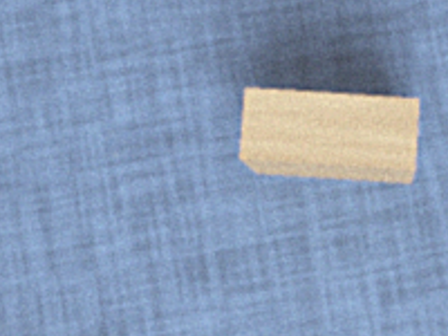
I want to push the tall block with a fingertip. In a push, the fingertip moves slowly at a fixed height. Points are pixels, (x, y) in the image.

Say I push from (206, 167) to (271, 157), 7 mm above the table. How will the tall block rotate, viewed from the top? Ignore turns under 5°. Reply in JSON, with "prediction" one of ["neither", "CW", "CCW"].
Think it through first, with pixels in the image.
In the image, it goes mostly right.
The center of mass is at (333, 138). Projected to the push's height, it's at (335, 145).
The push's line passes through the center of mass.
Pushing right, through the center of mass, slides it with almost no turn.
Answer: {"prediction": "neither"}
